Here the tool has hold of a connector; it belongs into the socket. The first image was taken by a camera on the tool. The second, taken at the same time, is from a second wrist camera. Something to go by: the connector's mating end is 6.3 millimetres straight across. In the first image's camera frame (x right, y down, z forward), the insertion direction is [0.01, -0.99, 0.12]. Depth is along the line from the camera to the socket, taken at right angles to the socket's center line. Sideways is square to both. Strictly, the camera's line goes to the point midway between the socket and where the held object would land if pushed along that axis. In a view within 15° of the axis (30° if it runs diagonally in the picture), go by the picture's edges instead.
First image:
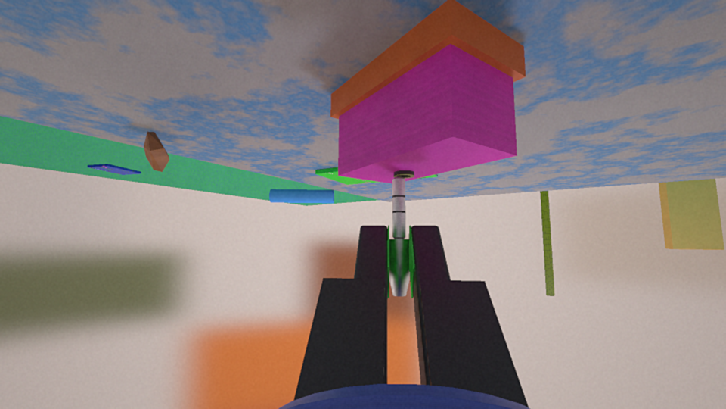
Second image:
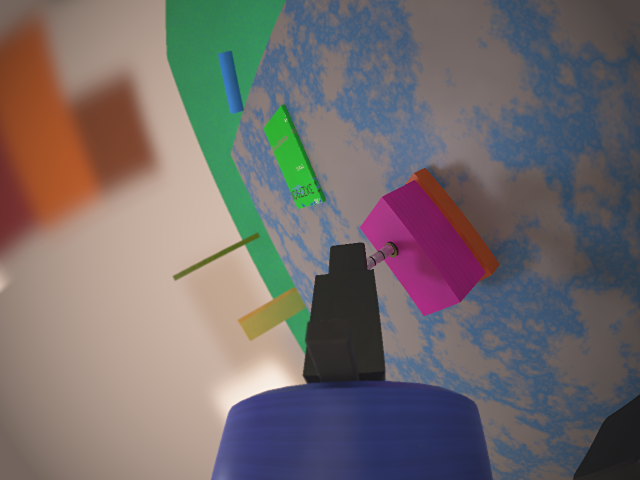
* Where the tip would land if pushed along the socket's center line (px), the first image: x=398, y=175
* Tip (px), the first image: x=398, y=177
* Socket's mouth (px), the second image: x=390, y=250
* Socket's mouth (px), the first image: x=404, y=176
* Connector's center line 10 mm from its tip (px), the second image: x=379, y=256
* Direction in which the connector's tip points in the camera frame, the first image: [0.01, -0.99, 0.12]
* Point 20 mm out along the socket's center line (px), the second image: x=367, y=265
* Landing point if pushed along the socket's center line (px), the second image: x=392, y=247
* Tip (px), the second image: x=391, y=248
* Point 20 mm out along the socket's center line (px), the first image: x=404, y=216

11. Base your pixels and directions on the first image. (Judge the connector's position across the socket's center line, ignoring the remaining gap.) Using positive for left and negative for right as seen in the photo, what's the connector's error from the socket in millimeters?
+3 mm

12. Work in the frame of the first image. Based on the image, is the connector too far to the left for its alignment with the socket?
Yes
